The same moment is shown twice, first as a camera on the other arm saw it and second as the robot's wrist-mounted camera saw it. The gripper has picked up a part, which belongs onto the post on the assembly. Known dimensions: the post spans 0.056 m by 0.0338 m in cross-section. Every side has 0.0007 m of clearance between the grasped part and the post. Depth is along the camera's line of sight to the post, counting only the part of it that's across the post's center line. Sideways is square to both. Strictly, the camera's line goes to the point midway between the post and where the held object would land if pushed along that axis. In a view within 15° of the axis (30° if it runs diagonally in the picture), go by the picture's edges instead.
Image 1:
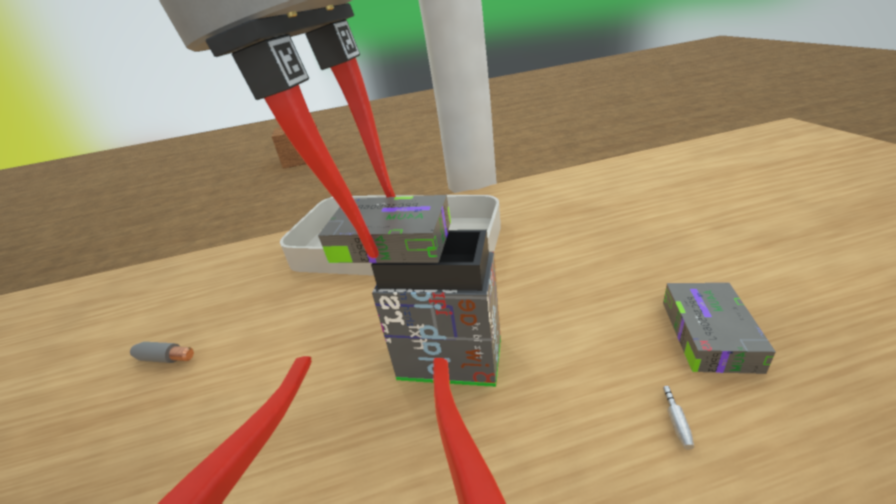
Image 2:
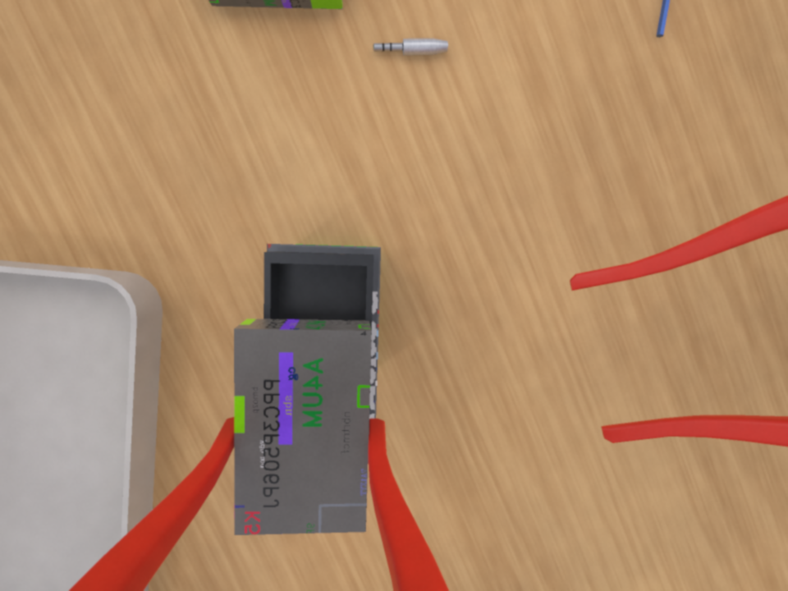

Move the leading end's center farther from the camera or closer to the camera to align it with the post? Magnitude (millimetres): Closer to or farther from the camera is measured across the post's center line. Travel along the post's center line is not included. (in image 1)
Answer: 10.4 mm closer

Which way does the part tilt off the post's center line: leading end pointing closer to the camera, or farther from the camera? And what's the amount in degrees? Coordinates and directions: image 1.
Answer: 2° farther

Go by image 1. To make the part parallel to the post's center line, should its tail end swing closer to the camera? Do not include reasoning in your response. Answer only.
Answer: no

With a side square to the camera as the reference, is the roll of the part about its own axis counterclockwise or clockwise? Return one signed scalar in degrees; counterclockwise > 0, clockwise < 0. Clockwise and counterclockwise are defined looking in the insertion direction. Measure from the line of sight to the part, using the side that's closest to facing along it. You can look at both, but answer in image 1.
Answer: -24

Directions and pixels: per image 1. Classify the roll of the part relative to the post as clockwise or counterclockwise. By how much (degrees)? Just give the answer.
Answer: 0°

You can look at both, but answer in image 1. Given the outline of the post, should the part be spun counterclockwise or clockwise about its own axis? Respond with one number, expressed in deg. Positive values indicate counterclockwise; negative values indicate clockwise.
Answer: 0

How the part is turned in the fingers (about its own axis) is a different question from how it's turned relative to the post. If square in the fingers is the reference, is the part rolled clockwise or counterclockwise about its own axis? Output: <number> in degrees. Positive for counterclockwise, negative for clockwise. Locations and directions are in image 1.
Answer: 0

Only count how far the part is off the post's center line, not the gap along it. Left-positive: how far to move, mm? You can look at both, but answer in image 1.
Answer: -19.9 mm

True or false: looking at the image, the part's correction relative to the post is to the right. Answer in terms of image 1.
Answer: True

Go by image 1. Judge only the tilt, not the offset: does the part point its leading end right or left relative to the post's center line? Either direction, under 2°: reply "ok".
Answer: ok
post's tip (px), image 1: (430, 246)
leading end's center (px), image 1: (392, 242)
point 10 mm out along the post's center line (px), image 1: (428, 230)
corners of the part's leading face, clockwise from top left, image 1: (353, 225), (451, 222), (438, 262), (328, 263)
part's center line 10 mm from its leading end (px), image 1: (388, 226)
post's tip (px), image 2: (317, 342)
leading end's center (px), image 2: (307, 412)
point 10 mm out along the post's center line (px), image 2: (314, 349)
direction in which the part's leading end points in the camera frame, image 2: [-0.09, -0.11, 0.99]
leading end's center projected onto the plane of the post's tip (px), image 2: (308, 410)
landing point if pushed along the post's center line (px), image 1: (392, 244)

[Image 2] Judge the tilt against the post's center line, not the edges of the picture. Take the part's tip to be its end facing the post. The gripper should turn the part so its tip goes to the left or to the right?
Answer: So the tip goes to the right.

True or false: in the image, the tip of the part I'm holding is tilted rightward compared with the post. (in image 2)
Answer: False
